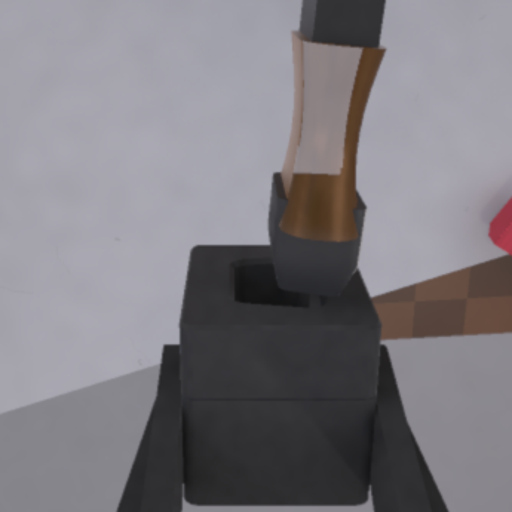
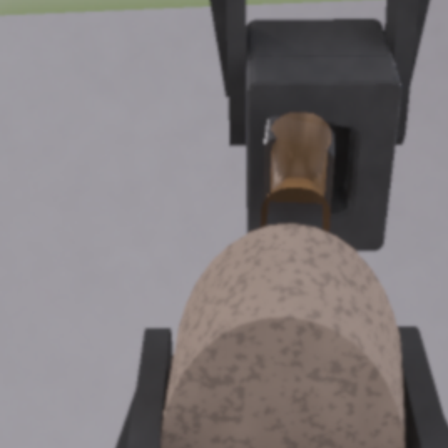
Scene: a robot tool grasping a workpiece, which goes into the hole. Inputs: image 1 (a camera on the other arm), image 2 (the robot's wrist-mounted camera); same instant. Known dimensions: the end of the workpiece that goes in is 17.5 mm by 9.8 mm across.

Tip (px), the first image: (305, 277)
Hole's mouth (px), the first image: (275, 279)
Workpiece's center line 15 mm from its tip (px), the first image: (320, 153)
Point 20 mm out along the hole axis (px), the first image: (278, 119)
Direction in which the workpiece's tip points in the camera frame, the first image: [-0.09, 0.92, 0.39]
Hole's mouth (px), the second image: (320, 173)
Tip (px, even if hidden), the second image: (299, 155)
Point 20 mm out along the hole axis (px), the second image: (330, 246)
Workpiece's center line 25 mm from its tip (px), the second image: (294, 250)
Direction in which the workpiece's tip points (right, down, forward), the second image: [0.08, -0.65, 0.75]
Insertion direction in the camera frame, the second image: [0.00, -0.65, 0.76]
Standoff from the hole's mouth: 2 mm
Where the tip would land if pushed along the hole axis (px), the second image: (299, 149)
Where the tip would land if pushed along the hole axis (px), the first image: (304, 291)

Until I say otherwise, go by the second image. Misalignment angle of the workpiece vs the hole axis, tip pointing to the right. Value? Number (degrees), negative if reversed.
5

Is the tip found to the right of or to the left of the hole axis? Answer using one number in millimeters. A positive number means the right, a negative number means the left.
-3

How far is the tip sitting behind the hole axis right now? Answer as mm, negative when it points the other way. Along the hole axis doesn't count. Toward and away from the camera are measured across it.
-5
